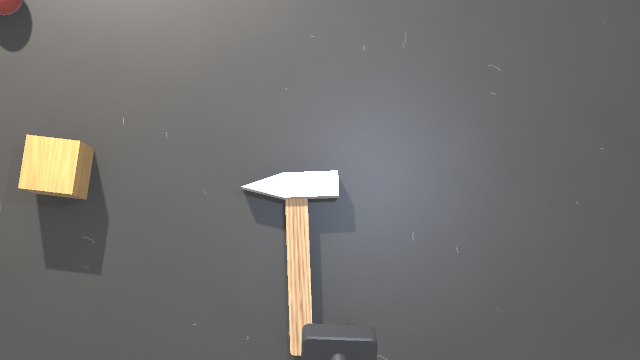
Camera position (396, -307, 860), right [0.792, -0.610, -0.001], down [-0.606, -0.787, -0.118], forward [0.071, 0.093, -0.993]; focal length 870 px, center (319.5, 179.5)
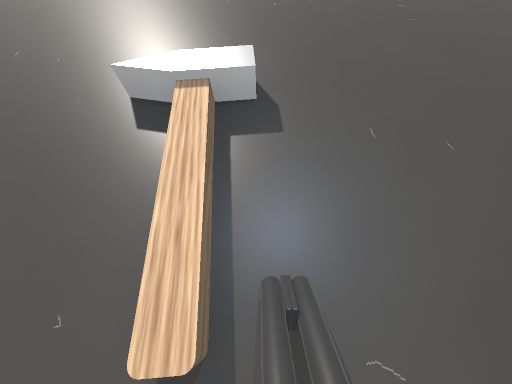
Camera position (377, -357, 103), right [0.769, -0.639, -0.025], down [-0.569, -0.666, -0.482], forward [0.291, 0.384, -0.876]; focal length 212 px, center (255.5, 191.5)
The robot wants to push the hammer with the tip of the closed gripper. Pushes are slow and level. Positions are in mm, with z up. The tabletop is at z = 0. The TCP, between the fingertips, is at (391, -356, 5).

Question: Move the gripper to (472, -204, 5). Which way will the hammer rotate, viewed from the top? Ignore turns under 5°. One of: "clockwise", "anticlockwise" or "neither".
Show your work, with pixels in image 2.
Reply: The push goes from (285, 284) to (228, 58).
In image 2, it goes mostly up.
The center of mass is at (200, 84). Projected to the push's height, it's at (202, 92).
The push's line passes right of the center of mass.
Pushing up, right of the center of mass, turns it counterclockwise.
Answer: anticlockwise

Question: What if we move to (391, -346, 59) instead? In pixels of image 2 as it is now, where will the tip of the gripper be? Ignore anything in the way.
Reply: (277, 222)
